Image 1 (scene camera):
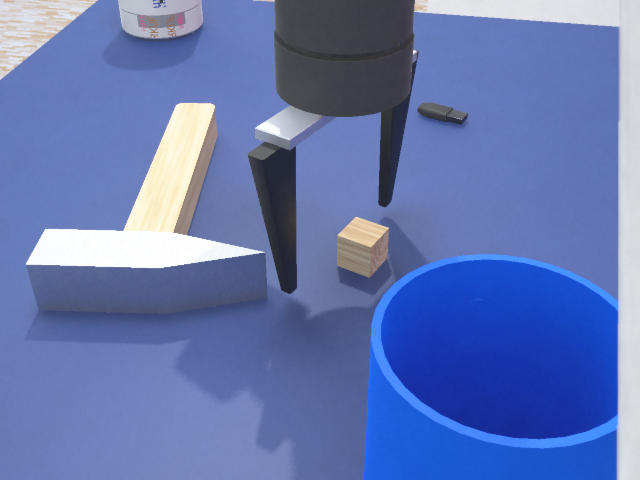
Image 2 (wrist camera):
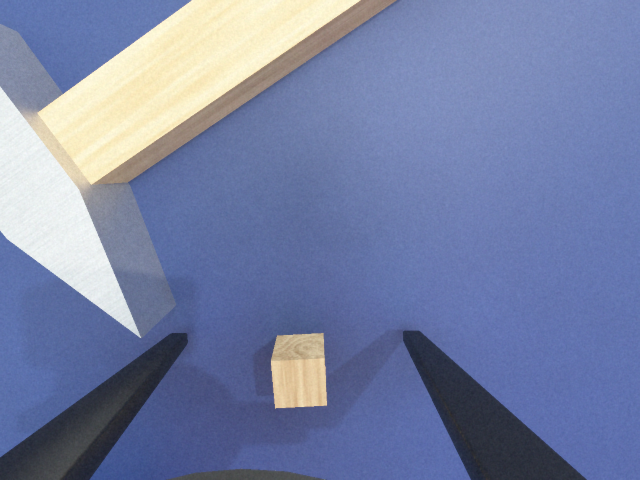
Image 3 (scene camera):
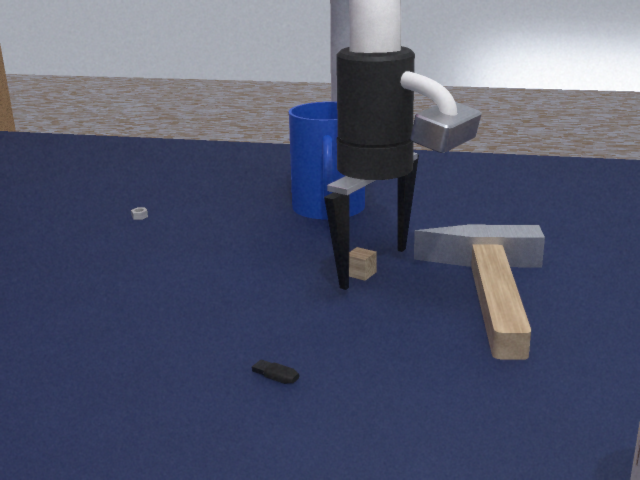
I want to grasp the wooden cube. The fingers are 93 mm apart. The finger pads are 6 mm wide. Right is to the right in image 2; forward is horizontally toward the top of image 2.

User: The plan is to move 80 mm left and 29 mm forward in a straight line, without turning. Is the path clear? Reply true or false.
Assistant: true
